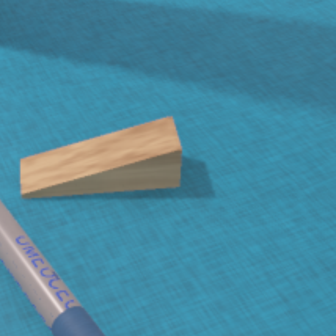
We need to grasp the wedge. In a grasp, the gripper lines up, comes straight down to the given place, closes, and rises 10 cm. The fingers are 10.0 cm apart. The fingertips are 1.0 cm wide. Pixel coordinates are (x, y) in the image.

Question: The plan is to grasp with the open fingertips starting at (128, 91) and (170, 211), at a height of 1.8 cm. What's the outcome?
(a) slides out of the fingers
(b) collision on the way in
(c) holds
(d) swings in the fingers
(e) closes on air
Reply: c
